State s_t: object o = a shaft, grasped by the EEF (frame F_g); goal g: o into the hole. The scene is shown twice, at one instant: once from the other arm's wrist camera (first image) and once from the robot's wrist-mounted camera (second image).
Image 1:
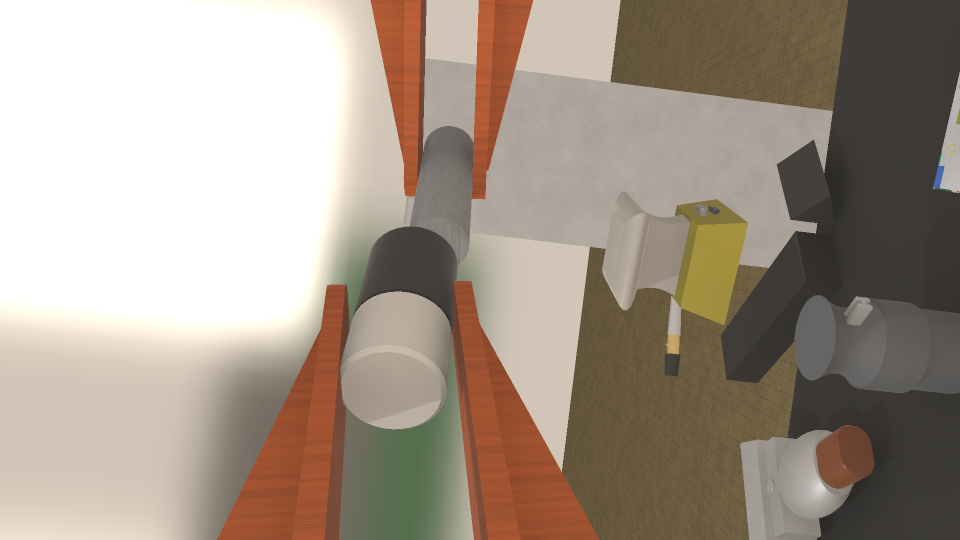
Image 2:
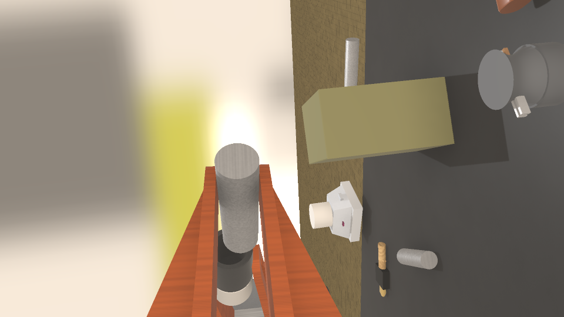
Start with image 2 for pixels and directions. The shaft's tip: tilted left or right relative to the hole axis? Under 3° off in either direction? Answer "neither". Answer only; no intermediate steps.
neither

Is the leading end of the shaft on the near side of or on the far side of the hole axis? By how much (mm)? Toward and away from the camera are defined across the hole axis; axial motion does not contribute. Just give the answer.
0.1 mm to the far side

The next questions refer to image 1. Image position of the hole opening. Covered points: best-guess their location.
(413, 264)

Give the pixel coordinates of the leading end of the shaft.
(437, 244)

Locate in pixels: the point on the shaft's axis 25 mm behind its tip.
(443, 196)

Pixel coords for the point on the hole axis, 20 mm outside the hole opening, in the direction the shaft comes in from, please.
(420, 221)

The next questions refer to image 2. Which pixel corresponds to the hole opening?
(229, 248)

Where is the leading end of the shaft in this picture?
(240, 237)

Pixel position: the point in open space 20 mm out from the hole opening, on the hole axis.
(227, 225)

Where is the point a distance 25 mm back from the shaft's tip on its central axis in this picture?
(239, 206)

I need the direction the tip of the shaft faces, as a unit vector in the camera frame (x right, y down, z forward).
[-0.05, 0.60, 0.80]

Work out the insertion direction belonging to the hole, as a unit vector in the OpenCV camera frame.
[-0.05, 0.60, 0.80]

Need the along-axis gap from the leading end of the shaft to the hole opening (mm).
9.5

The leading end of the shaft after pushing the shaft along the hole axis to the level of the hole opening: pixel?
(241, 247)

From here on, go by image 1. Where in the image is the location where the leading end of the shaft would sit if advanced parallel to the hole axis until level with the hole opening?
(435, 265)

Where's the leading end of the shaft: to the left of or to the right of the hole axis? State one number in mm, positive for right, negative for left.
5.0
